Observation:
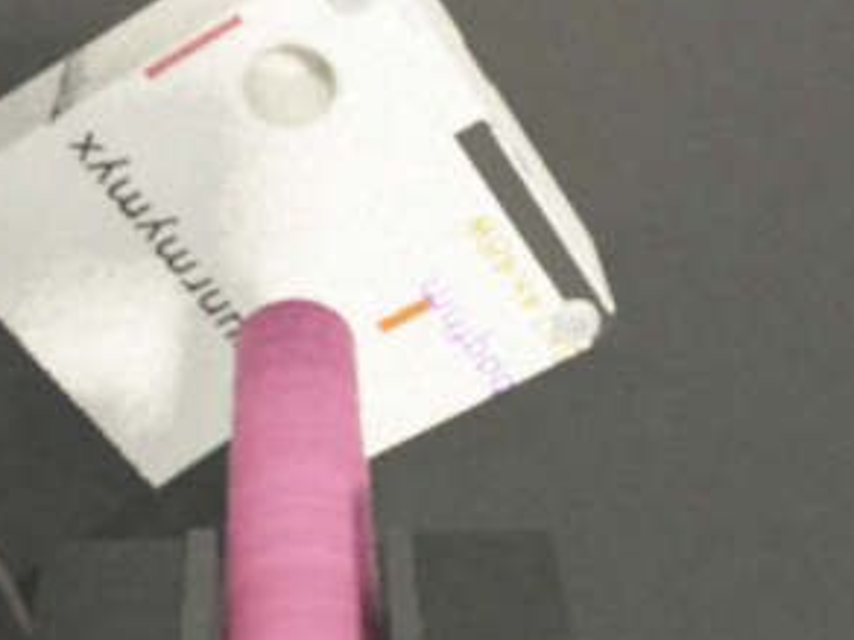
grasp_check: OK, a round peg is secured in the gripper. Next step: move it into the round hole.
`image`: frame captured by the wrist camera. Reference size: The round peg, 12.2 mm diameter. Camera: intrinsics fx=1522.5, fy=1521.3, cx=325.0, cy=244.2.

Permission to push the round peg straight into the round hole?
Yes. It's lined up and straight, so slide it straight in.
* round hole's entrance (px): (290, 92)
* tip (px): (296, 347)
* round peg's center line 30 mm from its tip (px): (300, 560)
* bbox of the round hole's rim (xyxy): [242, 48, 337, 134]
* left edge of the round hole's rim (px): (242, 93)

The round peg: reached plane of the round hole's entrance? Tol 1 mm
no
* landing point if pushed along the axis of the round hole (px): (290, 91)
